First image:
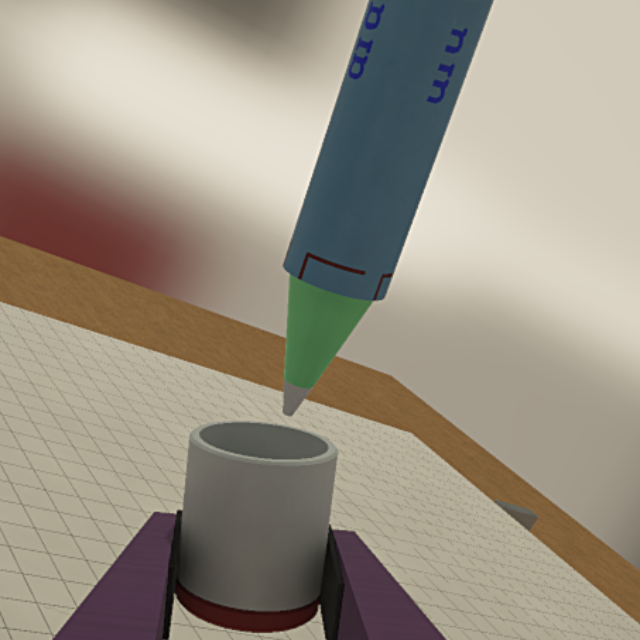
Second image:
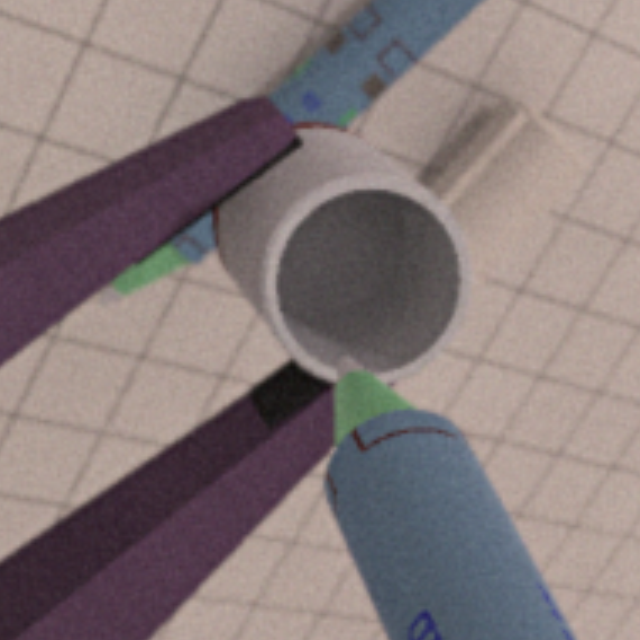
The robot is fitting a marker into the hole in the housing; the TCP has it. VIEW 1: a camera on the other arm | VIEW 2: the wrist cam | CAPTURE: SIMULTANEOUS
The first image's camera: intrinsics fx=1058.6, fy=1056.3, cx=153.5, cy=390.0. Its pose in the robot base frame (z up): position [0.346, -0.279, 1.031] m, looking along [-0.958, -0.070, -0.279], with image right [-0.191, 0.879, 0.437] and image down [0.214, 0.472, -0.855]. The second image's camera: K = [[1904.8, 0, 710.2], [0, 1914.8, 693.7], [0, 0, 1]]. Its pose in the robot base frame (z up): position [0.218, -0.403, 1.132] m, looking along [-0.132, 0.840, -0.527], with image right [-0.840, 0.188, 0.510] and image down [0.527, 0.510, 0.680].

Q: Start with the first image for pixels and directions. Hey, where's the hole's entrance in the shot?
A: (263, 439)
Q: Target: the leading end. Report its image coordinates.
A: (287, 414)
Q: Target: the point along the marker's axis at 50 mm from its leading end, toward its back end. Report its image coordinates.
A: (417, 38)
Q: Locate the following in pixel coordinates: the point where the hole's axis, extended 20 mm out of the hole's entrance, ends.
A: (278, 301)
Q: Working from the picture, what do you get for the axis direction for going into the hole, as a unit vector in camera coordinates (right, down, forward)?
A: [-0.08, 0.97, 0.23]
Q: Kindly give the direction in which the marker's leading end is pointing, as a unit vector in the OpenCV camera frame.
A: [-0.26, 0.90, 0.35]
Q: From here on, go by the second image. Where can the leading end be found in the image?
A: (343, 362)
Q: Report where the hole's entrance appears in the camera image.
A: (370, 283)
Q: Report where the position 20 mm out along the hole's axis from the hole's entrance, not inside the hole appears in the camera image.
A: (428, 344)
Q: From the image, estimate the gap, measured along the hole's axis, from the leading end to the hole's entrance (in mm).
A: 5.8 mm
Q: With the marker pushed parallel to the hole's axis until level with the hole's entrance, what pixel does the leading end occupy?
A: (329, 344)
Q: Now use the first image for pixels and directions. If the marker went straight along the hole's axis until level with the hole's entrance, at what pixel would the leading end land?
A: (282, 455)
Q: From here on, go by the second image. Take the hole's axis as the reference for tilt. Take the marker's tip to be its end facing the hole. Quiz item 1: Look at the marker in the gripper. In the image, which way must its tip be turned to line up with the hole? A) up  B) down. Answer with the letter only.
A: B
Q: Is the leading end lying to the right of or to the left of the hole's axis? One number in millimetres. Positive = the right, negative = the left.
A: -4.6
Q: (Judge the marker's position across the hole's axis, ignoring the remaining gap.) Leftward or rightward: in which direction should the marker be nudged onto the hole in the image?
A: Rightward
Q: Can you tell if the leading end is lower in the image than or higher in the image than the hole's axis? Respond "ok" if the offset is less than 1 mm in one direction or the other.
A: Lower
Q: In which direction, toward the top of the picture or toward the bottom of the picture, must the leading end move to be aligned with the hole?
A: Up
